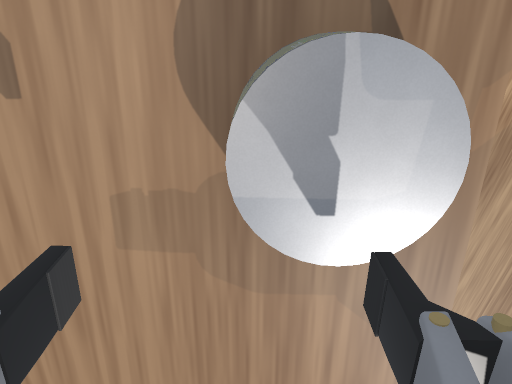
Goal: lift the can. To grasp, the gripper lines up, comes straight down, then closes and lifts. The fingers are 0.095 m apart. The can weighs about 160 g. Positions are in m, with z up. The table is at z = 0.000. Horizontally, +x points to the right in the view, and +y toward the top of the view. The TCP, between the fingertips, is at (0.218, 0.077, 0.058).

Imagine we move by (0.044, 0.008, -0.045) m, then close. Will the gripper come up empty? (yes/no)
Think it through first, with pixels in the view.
Open fingertips: (221, 196) and (444, 200)
Their height above the table: 0.013 m
Way in: clear.
The fingers overlap it by 0.022 m from their tips.
Width at the pads: 0.080 m
Once gripped, the pads press on it about 20° from head-on.
Weight: about 160 g
Center of mass: (337, 149), 0.023 m horizontally from the middle of where it's gripped
The pads can hold that.
Answer: no
